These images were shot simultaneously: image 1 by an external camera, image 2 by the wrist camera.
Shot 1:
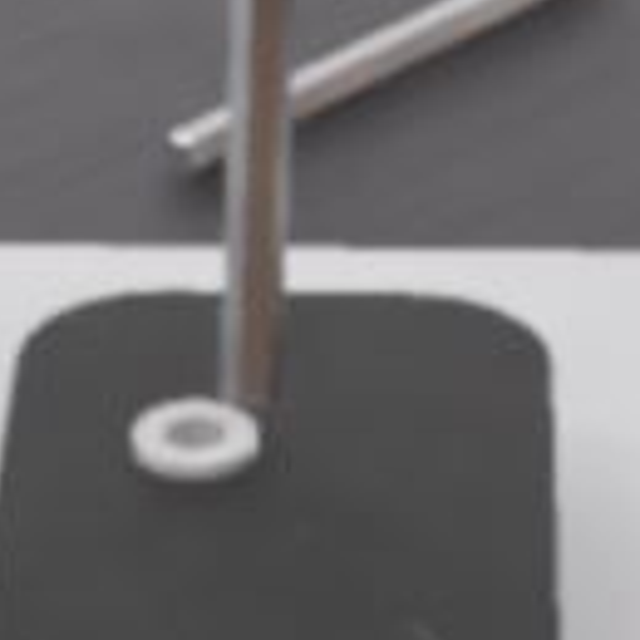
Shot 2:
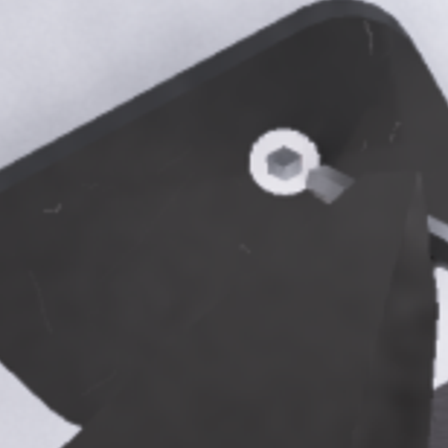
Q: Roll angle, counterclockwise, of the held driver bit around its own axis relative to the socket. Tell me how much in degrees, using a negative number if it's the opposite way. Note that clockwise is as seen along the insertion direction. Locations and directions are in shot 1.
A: -22

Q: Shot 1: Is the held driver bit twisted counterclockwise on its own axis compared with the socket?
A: No

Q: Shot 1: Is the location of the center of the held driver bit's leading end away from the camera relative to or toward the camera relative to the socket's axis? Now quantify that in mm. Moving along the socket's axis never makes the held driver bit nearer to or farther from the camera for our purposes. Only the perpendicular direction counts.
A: 3 mm away

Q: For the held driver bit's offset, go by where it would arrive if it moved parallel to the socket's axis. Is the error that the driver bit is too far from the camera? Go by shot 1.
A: Yes

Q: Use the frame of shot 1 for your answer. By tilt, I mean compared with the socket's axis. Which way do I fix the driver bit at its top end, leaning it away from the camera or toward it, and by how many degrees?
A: Toward the camera, 20°

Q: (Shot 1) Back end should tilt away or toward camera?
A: toward
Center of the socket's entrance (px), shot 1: (195, 433)
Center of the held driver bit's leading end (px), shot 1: (250, 398)
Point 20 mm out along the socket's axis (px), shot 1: (193, 185)
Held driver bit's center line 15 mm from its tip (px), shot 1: (257, 191)
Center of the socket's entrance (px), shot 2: (284, 163)
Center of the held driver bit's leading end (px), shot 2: (319, 180)
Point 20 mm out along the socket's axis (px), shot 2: (291, 226)
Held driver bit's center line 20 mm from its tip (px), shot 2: (383, 214)
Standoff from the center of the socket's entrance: 1 mm
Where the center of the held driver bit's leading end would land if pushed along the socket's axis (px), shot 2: (318, 176)
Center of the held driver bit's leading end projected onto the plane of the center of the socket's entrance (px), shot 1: (250, 414)

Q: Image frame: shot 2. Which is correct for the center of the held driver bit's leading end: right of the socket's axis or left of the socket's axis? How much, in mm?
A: 4 mm right

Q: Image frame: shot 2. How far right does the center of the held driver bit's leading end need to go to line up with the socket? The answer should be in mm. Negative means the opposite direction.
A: -4

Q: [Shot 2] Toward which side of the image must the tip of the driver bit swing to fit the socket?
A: Right

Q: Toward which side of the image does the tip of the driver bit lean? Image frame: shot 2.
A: Left
